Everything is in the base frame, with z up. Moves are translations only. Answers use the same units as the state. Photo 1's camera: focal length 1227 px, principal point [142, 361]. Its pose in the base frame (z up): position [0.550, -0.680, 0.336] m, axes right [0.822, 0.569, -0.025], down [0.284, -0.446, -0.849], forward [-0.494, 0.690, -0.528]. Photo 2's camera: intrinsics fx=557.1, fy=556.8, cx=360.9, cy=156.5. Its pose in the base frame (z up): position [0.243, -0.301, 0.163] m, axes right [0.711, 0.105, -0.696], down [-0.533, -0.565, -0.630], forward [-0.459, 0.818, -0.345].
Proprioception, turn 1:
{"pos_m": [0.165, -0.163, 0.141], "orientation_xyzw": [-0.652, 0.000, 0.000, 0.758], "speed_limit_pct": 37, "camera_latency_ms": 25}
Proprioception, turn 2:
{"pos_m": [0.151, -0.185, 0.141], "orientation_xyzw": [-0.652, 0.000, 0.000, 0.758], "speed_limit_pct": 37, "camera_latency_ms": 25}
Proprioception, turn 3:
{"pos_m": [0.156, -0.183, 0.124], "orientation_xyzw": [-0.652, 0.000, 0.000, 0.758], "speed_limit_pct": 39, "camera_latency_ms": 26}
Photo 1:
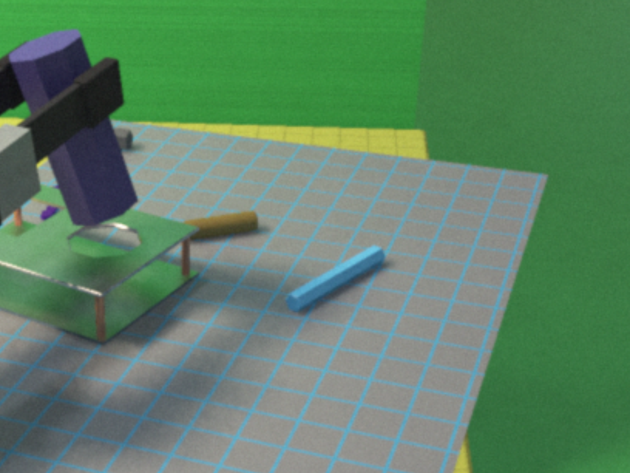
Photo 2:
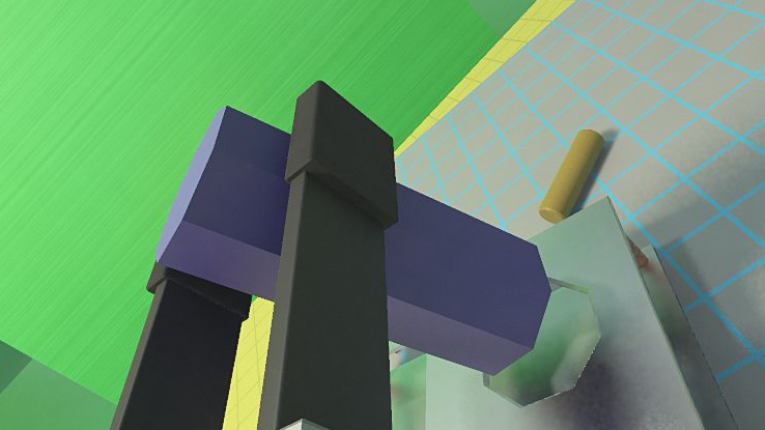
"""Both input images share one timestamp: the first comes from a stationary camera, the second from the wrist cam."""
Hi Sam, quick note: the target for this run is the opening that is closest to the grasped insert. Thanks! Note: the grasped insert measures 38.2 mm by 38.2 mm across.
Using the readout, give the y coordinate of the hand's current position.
-0.183 m
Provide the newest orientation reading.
[-0.652, 0.000, 0.000, 0.758]
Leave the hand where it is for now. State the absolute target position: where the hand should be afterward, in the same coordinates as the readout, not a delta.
[0.156, -0.183, 0.124]
